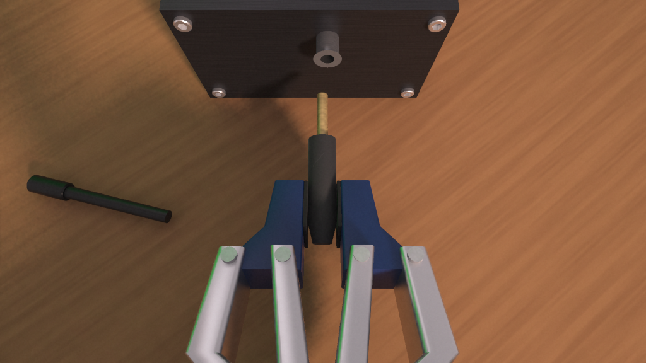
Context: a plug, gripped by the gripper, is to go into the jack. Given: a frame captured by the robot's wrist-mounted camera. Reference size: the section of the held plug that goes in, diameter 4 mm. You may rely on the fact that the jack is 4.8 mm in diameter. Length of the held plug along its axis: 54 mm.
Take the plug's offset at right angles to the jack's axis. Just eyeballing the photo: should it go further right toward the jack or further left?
It should go further right.
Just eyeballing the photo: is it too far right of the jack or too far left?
It's too far left.
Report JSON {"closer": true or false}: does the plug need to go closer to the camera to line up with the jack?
{"closer": true}
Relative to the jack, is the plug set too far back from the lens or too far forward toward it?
Too far back from the lens, 11 mm.
